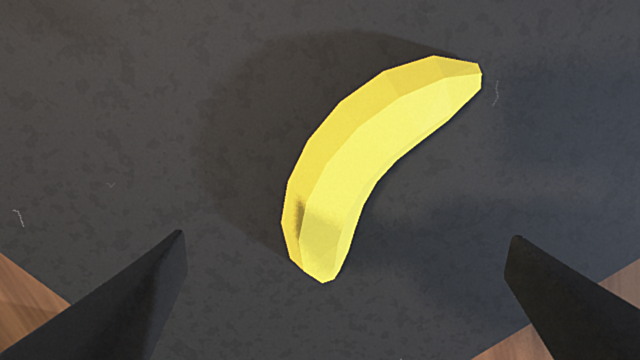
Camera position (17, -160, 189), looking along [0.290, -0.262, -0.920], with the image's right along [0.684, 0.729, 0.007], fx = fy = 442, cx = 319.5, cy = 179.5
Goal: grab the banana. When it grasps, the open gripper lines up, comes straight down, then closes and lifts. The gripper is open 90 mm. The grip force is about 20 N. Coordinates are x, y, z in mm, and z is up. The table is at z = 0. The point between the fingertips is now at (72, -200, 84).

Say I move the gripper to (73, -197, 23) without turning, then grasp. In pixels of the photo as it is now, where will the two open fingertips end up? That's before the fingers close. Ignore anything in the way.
(233, 167) and (454, 171)

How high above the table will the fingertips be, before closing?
23 mm

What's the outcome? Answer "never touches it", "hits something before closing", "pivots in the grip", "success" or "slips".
slips
